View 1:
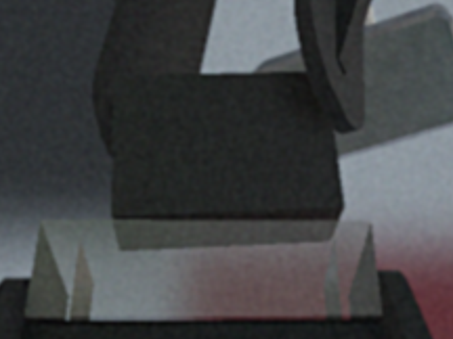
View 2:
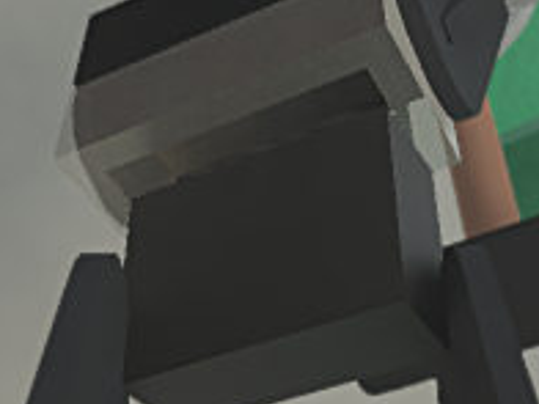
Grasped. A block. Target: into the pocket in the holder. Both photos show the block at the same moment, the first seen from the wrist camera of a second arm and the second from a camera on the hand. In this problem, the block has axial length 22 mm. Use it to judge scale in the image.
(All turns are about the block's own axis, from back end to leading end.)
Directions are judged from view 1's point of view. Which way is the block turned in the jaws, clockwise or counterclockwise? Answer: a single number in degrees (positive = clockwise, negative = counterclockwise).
29

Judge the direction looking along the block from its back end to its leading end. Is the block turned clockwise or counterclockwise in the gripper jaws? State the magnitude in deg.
Counterclockwise, 29°
